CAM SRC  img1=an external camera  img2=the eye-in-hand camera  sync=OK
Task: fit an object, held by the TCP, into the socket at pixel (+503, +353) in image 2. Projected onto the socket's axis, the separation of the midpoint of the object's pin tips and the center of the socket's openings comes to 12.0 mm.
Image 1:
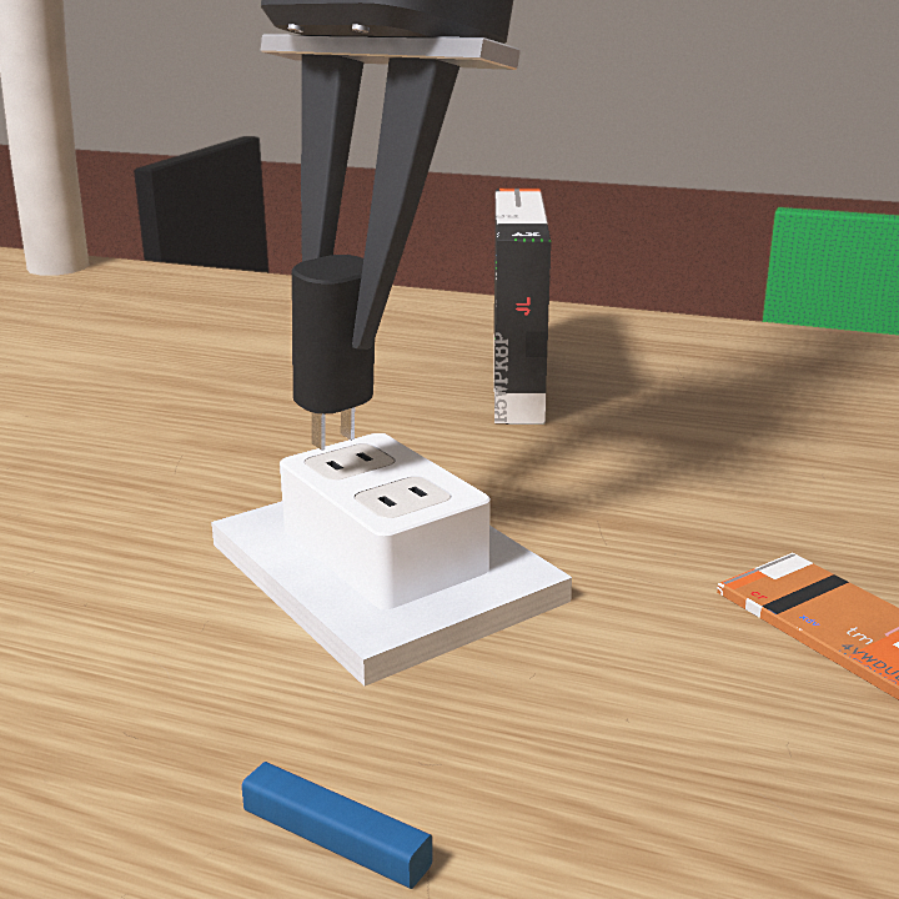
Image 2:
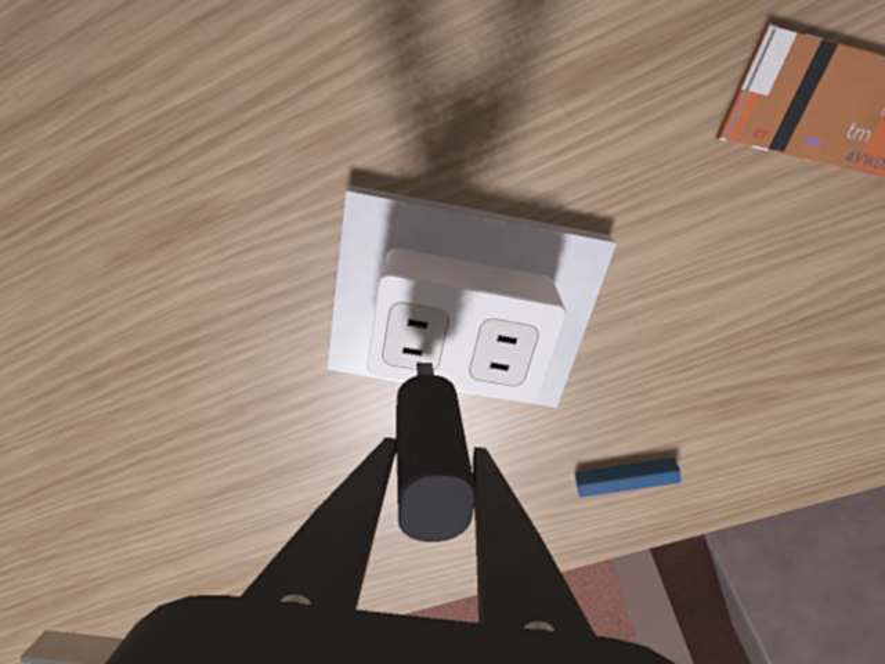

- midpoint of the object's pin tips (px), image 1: (332, 442)
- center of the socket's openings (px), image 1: (402, 496)
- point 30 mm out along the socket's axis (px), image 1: (401, 415)
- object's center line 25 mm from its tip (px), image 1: (333, 378)
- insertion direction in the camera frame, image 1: [0.00, 0.91, 0.41]
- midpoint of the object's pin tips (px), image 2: (422, 377)
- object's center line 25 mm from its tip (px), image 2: (427, 418)
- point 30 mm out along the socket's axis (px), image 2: (510, 397)
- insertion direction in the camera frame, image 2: [0.02, -0.48, 0.87]
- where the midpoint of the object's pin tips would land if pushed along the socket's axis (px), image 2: (424, 360)
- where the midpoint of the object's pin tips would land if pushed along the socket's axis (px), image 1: (334, 472)
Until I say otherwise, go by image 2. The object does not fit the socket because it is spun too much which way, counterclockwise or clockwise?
counterclockwise
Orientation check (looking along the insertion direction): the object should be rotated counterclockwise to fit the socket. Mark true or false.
False
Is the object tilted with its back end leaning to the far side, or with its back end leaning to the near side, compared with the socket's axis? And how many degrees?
far side, 1.5°
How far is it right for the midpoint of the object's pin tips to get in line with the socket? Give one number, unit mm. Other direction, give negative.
31.6
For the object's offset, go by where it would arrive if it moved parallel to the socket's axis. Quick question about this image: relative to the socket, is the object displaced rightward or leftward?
It's displaced leftward.
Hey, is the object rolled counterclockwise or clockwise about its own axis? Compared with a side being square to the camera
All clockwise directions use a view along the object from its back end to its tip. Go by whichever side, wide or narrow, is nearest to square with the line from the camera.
clockwise
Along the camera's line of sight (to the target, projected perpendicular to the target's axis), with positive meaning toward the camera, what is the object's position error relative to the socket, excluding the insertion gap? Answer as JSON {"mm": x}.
{"mm": -2.2}
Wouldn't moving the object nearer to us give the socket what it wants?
Yes
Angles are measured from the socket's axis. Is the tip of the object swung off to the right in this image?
No.
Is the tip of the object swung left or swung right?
It's swung left.
